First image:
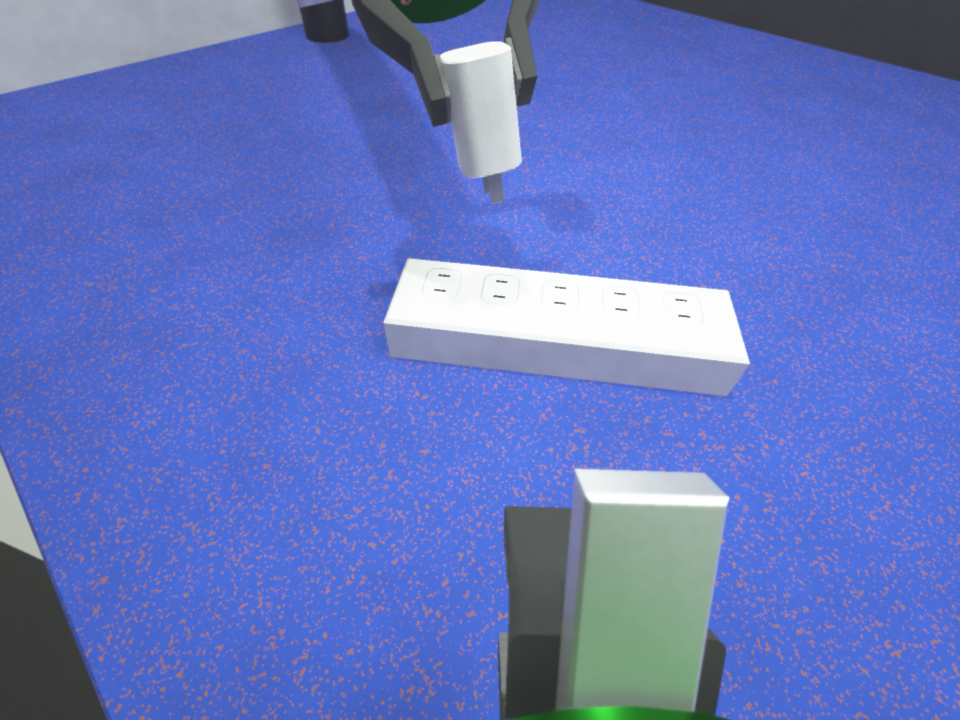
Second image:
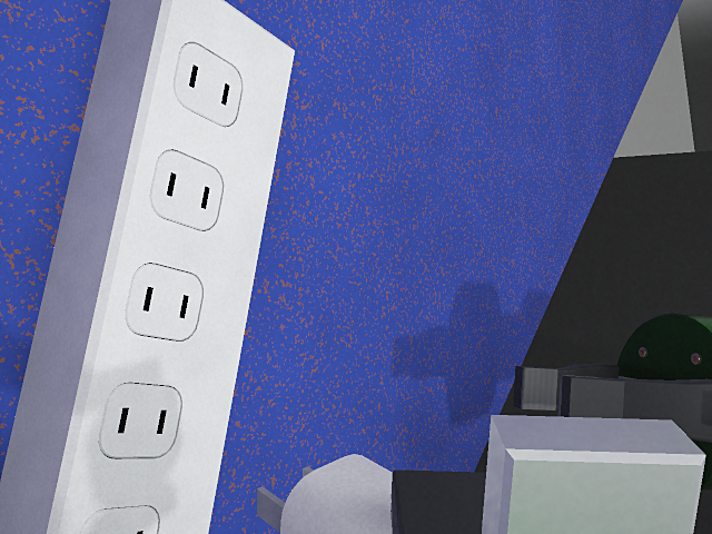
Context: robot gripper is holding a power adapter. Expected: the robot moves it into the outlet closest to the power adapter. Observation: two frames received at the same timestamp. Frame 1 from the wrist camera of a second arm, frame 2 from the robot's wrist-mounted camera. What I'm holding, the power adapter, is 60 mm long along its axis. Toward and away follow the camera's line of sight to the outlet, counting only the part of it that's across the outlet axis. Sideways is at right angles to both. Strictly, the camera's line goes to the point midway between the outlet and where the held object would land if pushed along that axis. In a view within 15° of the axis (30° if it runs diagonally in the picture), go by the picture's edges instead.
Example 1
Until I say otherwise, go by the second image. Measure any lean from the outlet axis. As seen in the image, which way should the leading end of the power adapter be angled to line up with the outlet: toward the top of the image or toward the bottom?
bottom
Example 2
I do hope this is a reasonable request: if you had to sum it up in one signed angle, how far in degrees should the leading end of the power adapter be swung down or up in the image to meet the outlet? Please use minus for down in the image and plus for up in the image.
-12°
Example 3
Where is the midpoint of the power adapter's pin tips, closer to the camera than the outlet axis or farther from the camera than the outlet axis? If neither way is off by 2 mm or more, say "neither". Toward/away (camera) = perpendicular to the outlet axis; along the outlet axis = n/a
neither
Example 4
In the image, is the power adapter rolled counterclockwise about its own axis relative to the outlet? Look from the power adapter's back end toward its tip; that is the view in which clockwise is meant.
yes
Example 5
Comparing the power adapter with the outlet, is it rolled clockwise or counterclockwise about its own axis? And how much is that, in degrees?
21 degrees counterclockwise
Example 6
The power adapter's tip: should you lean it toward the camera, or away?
toward
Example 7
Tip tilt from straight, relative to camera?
4° away from the camera.
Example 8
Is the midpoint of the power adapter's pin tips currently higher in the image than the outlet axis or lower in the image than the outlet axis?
lower
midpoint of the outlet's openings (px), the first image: (500, 289)
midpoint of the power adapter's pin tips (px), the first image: (494, 197)
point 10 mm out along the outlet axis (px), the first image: (501, 275)
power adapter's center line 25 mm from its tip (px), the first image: (486, 142)
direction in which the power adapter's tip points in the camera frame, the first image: [0.16, 0.73, 0.67]
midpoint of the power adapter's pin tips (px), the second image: (282, 489)
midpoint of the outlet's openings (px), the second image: (143, 421)
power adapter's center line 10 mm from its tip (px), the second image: (310, 509)
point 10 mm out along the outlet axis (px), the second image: (165, 427)
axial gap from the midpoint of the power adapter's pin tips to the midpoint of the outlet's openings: 55.6 mm
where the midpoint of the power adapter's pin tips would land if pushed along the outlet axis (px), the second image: (134, 442)
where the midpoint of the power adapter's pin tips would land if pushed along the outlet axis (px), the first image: (490, 286)
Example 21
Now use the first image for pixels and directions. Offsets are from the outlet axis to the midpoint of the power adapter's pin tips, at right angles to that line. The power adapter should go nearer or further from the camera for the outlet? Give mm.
Nearer, 1.8 mm.
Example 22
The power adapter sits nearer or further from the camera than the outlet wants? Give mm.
Further, 1.8 mm.
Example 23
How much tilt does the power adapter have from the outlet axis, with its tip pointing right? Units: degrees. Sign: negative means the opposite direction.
10
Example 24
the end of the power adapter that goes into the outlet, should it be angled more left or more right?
left
